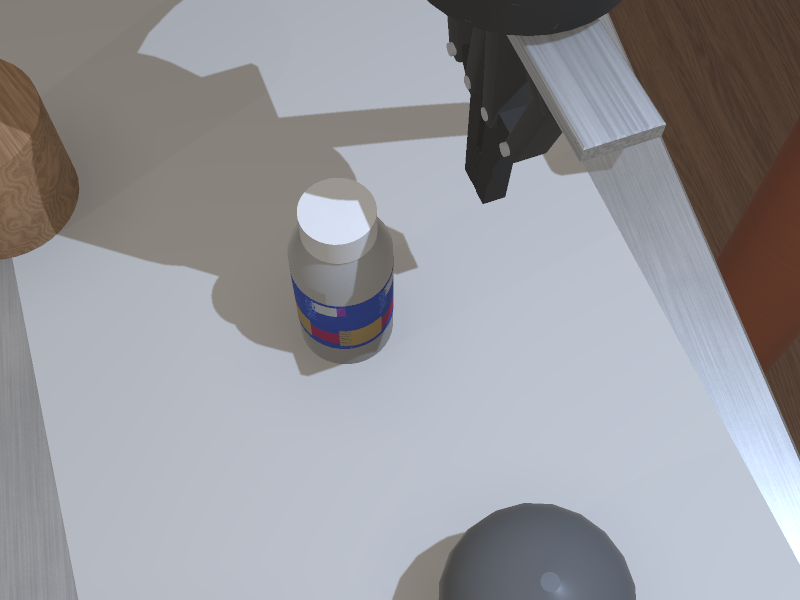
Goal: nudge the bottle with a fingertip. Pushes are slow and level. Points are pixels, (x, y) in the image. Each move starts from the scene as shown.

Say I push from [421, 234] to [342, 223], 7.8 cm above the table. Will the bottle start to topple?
Yes.

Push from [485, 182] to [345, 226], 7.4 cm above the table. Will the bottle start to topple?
Yes.
